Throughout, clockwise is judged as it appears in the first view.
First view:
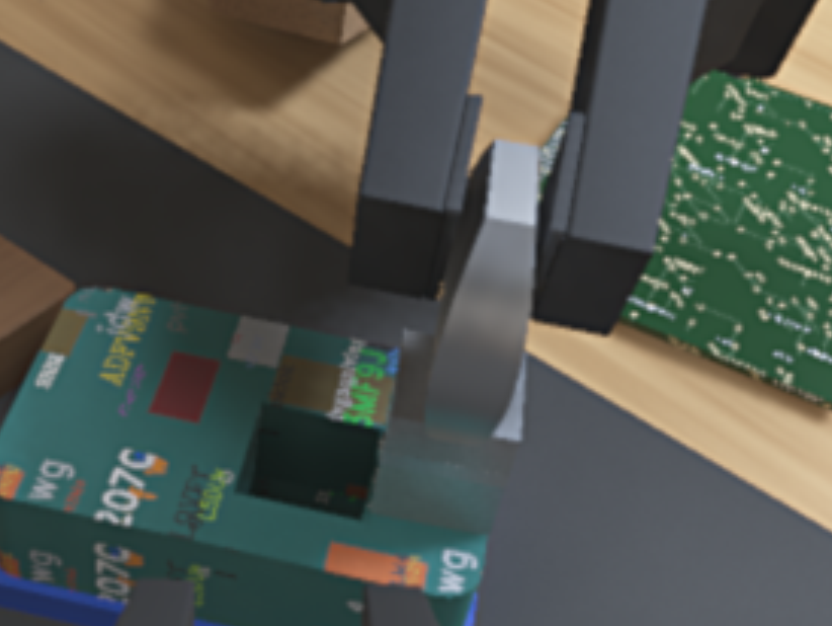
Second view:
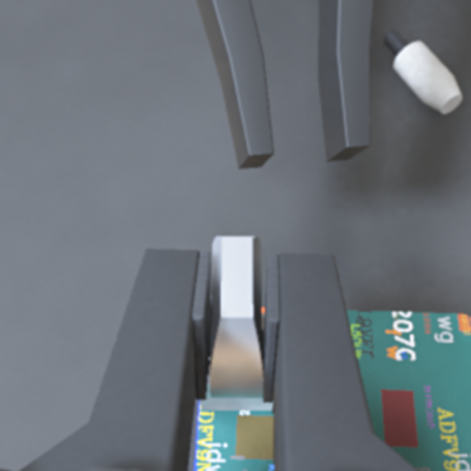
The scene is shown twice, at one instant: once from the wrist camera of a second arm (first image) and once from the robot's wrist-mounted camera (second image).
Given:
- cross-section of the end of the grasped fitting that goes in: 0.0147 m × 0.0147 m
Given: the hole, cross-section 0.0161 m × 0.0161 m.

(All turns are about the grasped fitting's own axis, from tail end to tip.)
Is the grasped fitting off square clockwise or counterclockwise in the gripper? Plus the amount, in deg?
Counterclockwise, 2.0°

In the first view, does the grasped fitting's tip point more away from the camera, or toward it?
Away
